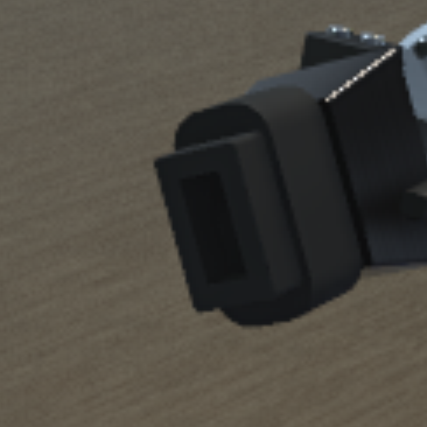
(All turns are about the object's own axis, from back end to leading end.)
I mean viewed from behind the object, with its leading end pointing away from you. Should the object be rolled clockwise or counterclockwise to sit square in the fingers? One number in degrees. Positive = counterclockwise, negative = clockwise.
26

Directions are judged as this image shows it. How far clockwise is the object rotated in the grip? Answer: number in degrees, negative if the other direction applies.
-26

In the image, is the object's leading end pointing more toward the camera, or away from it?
toward
